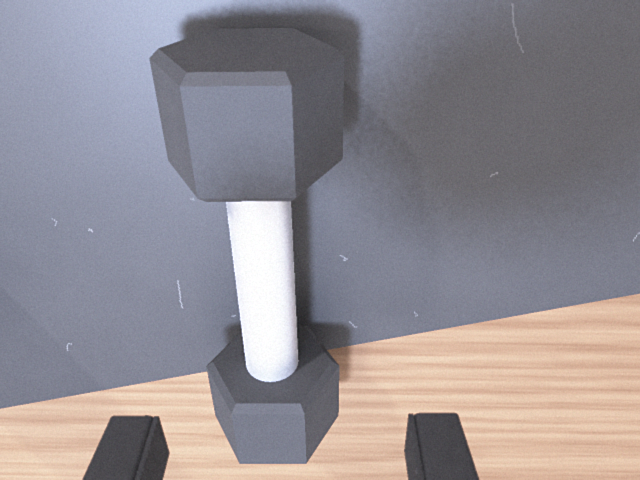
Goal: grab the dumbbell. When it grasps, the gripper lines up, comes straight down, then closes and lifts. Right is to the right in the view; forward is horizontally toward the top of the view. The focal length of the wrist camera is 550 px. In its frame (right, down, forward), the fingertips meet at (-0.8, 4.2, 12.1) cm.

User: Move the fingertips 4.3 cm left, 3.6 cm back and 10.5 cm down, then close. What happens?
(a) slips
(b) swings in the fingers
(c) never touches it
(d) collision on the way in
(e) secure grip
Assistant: d
